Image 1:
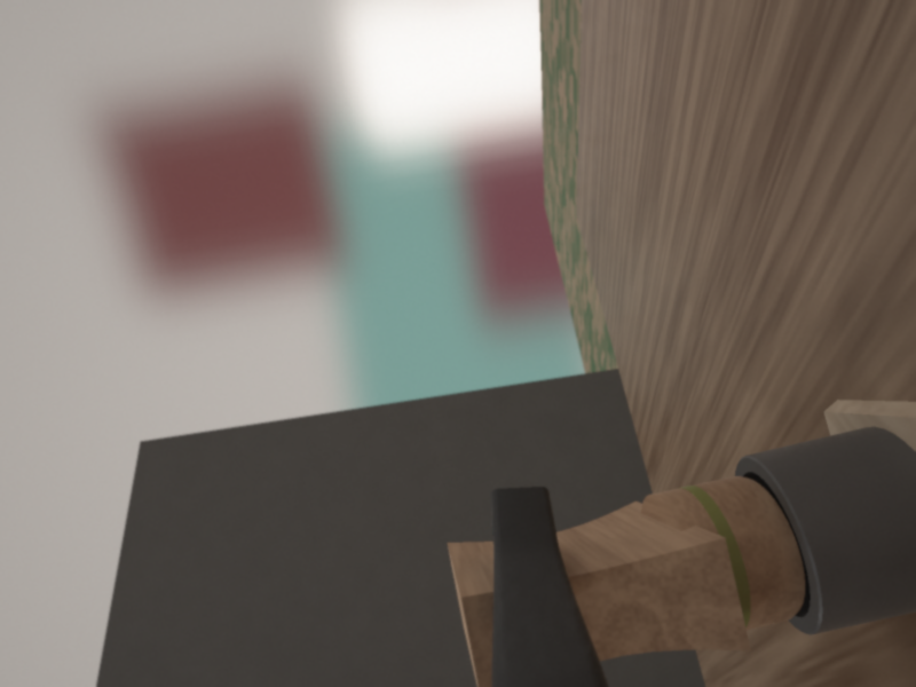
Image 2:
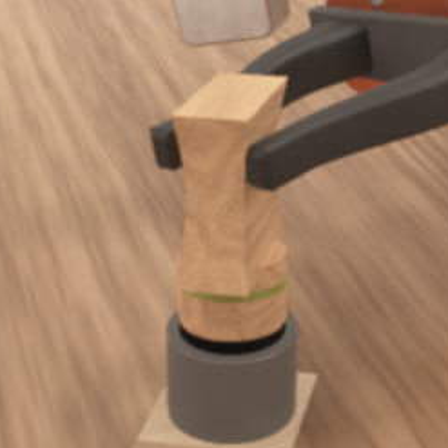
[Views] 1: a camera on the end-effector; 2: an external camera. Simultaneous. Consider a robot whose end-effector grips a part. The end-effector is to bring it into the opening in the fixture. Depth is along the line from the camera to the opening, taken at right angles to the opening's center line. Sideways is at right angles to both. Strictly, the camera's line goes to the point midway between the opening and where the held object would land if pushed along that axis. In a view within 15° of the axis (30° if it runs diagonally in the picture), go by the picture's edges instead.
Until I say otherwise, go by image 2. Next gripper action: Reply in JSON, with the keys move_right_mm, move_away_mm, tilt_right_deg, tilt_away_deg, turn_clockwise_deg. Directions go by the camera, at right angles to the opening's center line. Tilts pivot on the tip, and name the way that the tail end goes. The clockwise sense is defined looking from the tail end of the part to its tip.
{"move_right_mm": -0.1, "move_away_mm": -0.1, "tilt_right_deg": 0, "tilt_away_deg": -8, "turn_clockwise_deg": 0}
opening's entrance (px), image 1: (772, 542)
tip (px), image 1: (762, 544)
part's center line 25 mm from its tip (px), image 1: (647, 571)
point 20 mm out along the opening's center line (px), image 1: (676, 563)
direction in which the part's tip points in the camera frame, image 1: [0.98, -0.19, 0.08]
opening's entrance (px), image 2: (232, 326)
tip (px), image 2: (232, 319)
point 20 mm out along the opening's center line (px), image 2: (232, 262)
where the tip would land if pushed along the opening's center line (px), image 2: (232, 325)
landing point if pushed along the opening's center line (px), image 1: (772, 542)
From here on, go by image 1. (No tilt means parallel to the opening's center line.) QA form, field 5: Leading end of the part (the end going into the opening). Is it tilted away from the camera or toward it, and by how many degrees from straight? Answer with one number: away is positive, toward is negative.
8°
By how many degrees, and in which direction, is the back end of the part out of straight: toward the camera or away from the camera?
8°, toward the camera
